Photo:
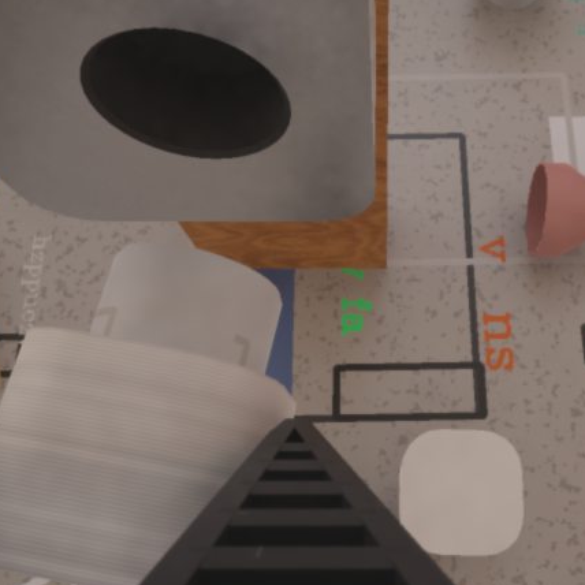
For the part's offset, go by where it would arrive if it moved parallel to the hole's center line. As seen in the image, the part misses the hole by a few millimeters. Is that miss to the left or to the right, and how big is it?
To the right, 4 mm

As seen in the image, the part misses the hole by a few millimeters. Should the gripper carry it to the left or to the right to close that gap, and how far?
To the left, 4 mm

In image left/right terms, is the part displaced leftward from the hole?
No

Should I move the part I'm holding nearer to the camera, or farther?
I should move it nearer.

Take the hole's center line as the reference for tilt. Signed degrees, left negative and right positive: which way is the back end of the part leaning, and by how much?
-10°
